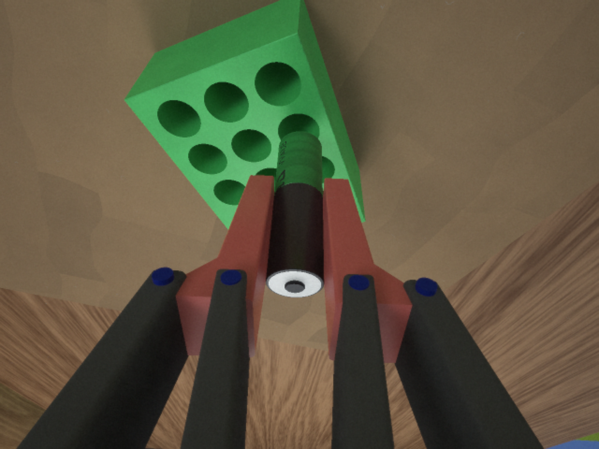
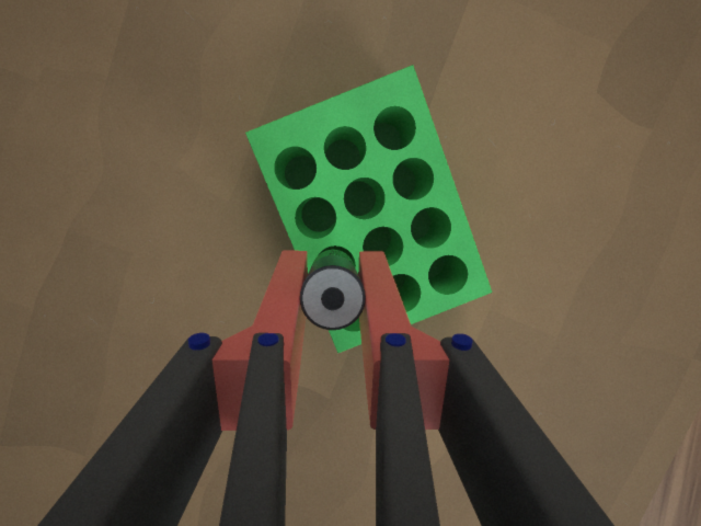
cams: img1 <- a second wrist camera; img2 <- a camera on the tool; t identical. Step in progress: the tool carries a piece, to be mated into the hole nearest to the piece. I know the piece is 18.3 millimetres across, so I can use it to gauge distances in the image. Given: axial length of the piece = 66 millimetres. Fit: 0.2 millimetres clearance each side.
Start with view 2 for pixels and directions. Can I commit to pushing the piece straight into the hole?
No. Swing the piece's back end 3 degrees toward the bottom of the picture, pivoting on its tip. Shift the piece 1 mm to the right. Then guide it straight in.
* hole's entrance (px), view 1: (298, 132)
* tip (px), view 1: (300, 148)
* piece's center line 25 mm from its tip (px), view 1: (298, 191)
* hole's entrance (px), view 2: (335, 266)
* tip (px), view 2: (333, 270)
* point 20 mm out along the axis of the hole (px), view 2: (335, 273)
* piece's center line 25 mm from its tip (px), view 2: (333, 278)
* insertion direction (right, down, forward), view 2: [-0.04, -0.15, 0.99]
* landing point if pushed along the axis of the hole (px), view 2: (333, 266)
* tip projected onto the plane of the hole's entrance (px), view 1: (301, 131)
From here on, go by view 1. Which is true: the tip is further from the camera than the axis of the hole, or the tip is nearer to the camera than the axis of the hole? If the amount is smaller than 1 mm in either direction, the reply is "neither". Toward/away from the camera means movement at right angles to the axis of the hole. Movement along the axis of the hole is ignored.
neither
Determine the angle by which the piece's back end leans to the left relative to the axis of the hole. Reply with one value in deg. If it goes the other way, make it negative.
0
